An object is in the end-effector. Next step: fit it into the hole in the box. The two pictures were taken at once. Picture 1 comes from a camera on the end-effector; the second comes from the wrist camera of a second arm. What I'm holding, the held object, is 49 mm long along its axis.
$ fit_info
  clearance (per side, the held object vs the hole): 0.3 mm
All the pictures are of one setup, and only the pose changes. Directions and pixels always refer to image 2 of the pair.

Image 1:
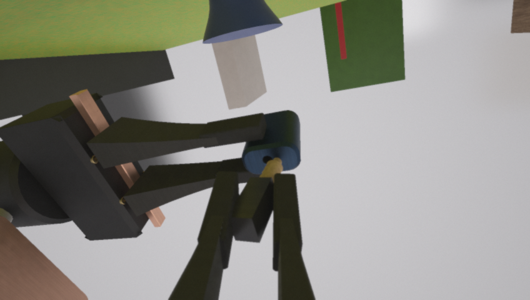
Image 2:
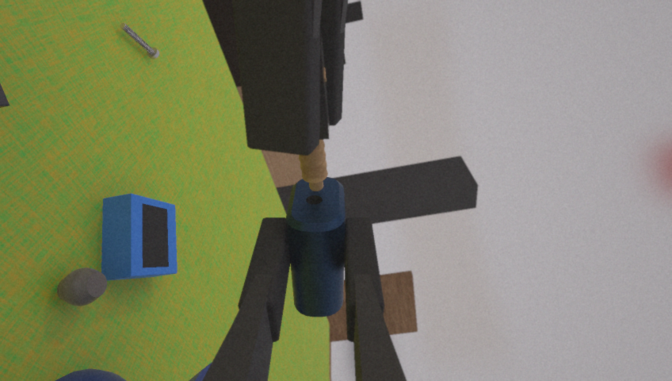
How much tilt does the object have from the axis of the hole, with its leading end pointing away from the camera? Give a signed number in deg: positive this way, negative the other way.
+11
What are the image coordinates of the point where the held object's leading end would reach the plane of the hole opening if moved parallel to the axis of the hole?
(316, 191)
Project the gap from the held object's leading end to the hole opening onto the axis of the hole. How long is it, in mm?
1.8 mm

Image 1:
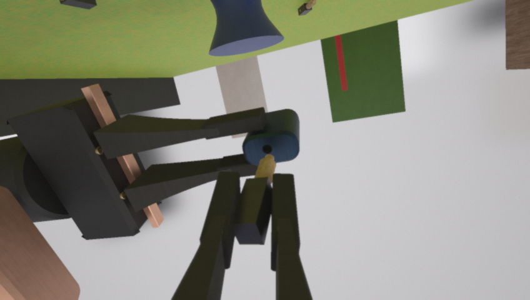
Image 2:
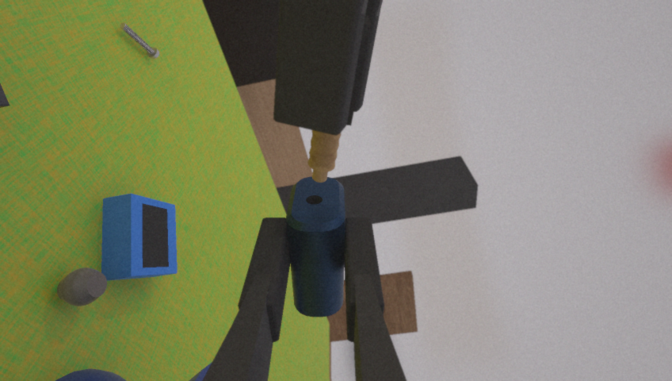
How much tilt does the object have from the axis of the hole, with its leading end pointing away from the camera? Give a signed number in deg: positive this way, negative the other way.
+7
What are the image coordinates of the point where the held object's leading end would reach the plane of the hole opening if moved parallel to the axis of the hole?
(319, 196)
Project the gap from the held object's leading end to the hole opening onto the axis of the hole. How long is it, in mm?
7.3 mm
